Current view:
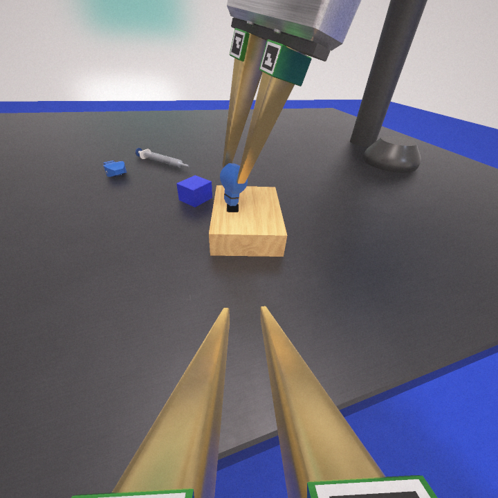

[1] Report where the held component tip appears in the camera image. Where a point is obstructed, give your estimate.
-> [230, 204]
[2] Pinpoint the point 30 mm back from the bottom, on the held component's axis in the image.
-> [233, 174]
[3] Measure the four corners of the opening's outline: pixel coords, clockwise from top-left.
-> [227, 203], [238, 203], [237, 212], [226, 211]
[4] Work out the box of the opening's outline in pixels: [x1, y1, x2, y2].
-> [226, 203, 238, 212]
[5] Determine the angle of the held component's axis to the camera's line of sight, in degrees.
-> 71 degrees
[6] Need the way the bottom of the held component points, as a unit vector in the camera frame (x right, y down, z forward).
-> [-0.14, 0.86, 0.48]
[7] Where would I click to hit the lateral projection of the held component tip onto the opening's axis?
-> [232, 203]
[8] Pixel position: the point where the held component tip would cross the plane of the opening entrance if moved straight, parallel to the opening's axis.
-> [230, 208]
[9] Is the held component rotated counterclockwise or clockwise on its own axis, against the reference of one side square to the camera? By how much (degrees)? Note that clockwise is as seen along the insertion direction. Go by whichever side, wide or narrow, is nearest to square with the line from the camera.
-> Hard to tell from this view: somewhere between 25 degrees counterclockwise and 58 degrees counterclockwise. I'd look again from closer, or from another side.
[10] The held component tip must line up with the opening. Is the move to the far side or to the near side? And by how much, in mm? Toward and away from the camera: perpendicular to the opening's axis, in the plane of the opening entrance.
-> far side, 2 mm
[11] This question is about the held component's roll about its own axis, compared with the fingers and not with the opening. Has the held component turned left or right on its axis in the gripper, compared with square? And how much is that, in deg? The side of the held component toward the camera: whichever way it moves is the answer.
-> Can't tell exactly from this view: somewhere between 16 degrees left and 17 degrees right. A closer look or another angle would help.
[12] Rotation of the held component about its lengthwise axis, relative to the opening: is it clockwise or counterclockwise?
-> counterclockwise
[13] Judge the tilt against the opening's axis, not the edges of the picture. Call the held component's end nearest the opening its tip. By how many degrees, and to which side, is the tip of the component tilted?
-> 6° to the left
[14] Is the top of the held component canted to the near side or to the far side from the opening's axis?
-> far side
